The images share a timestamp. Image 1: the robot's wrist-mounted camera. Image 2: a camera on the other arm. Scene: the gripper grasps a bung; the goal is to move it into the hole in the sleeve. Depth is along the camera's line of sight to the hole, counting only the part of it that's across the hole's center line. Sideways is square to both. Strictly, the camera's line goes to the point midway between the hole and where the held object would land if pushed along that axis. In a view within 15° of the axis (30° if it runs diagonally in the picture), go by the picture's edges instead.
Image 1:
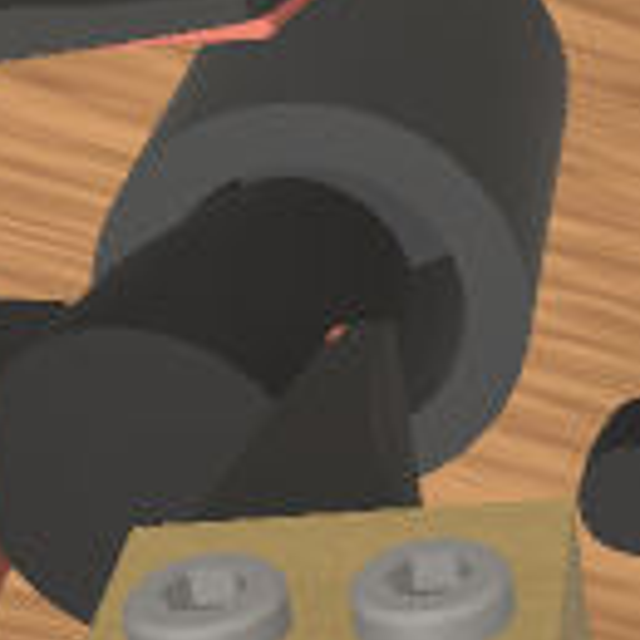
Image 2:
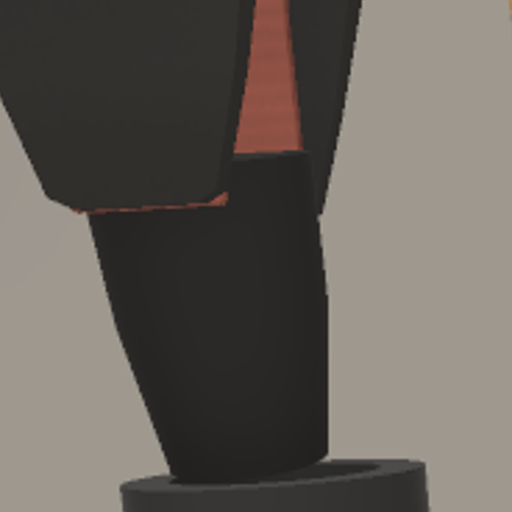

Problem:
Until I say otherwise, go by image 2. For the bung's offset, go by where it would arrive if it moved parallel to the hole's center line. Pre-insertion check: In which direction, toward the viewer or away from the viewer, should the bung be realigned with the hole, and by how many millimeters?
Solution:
Toward the viewer, 0.8 mm
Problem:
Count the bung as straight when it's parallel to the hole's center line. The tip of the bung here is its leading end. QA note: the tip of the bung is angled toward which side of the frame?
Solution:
Right
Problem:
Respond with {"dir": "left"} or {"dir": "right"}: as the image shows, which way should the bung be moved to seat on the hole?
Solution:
{"dir": "right"}
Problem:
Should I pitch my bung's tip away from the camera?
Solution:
No.
